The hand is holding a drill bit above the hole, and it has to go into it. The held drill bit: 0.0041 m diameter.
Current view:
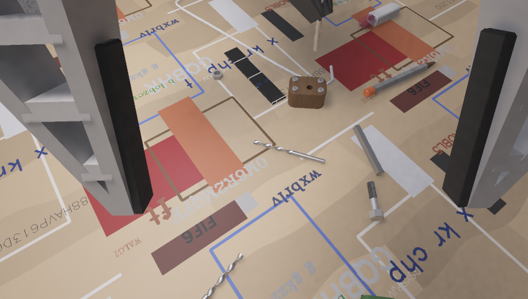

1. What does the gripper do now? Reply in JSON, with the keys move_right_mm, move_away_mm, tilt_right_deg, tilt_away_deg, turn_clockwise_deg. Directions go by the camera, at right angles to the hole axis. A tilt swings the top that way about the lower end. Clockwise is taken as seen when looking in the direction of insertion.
{"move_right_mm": 0.4, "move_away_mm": -0.1, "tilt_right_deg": 2, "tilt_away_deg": 0, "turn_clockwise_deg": 0}
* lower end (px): x=315, y=50
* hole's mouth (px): x=309, y=87
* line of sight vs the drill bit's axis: 50 degrees
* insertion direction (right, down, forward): [0.00, 0.55, 0.84]
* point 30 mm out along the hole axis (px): x=314, y=61
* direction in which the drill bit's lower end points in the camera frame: [0.03, 0.55, 0.83]
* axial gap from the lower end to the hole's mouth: 41.9 mm
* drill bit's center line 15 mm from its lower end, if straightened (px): x=318, y=34
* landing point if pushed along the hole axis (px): x=309, y=87
